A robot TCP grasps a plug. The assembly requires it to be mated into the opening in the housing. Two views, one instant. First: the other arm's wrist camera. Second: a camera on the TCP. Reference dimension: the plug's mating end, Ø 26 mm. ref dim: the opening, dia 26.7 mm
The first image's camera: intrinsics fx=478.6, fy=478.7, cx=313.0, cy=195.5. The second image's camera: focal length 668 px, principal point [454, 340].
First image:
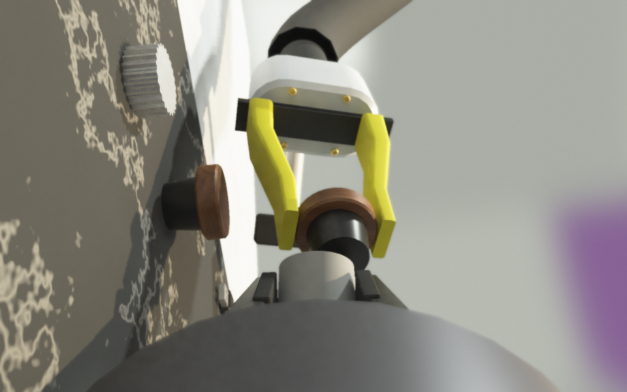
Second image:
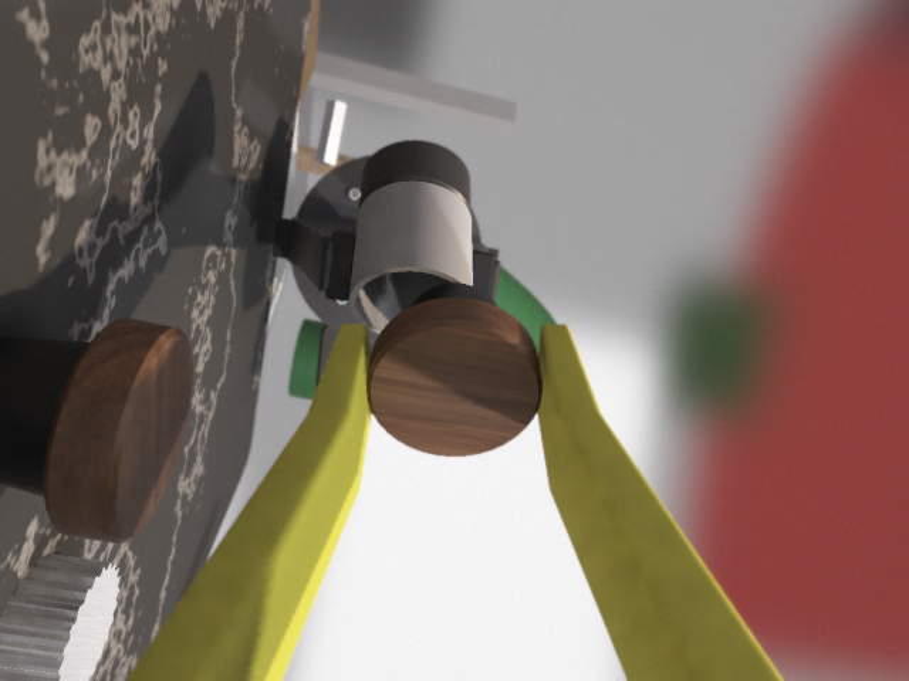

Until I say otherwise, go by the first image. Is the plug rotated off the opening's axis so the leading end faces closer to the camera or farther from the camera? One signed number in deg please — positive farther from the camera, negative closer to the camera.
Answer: -22
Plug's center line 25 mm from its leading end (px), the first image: [334, 222]
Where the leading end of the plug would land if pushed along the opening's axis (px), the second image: [454, 309]
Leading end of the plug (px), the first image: [341, 259]
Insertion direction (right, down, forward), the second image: [0.00, -0.84, 0.54]
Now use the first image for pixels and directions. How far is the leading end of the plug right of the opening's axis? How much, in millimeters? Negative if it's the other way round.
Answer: 10.2
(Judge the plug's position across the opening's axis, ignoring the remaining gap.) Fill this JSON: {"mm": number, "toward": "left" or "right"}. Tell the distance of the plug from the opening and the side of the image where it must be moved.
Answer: {"mm": 10.2, "toward": "left"}
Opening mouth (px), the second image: [411, 306]
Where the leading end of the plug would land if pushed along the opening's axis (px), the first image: [342, 269]
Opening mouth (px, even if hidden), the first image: [316, 268]
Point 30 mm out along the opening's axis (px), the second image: [407, 419]
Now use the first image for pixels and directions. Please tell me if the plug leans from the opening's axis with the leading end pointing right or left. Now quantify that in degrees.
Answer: Right, 5°
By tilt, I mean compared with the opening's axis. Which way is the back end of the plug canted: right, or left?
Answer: It's canted left.
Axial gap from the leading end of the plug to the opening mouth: 4.5 mm
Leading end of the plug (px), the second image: [454, 324]
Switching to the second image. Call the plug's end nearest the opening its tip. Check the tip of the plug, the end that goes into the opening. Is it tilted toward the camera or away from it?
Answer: Away from it
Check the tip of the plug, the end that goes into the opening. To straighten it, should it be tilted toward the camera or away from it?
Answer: Toward the camera
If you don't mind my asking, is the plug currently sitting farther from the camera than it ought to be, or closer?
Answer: farther
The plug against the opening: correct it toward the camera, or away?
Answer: toward the camera
